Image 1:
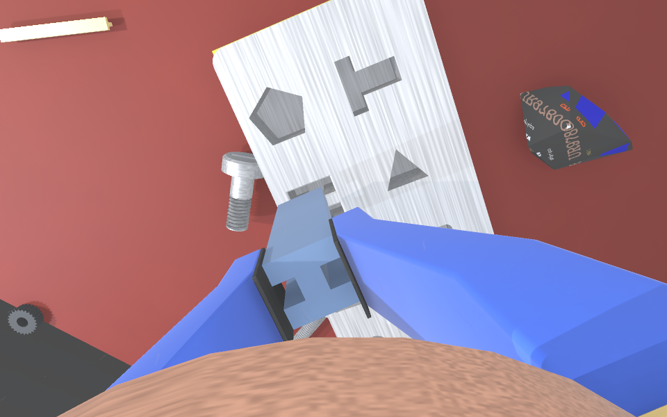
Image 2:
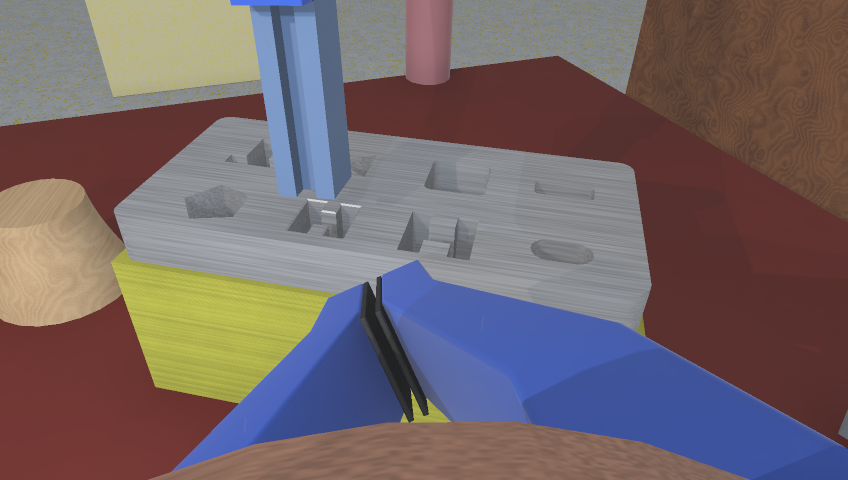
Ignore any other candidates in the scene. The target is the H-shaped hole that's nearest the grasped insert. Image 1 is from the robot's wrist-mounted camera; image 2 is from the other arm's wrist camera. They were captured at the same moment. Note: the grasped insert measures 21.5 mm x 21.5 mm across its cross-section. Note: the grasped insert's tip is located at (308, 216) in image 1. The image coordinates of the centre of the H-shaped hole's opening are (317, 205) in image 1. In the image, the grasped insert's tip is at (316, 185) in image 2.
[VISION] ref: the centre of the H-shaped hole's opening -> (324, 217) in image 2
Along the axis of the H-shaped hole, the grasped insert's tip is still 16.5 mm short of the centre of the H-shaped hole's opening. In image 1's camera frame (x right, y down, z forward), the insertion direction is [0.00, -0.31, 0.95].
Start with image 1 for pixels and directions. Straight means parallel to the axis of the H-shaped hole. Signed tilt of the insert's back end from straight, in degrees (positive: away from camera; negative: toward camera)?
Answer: -7°
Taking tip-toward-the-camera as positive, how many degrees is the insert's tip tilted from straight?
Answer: -7 degrees
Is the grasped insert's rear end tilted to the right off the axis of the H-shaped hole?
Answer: yes
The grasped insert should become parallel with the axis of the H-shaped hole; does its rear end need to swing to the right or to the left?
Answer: left
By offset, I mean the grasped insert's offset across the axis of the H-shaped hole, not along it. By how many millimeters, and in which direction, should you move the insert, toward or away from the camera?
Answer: 1 mm toward the camera
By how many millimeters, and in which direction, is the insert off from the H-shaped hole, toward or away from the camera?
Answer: 1 mm away from the camera
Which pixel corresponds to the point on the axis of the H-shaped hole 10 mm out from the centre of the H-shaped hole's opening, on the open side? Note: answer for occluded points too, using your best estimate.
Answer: (316, 211)
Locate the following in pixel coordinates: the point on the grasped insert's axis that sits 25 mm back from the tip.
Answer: (309, 230)
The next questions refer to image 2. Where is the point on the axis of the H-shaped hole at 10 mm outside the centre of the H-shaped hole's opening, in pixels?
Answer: (322, 196)
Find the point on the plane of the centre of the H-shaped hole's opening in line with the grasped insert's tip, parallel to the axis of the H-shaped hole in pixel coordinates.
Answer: (319, 221)
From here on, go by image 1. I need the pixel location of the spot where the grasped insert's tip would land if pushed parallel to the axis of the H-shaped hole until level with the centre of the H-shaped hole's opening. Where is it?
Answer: (310, 205)
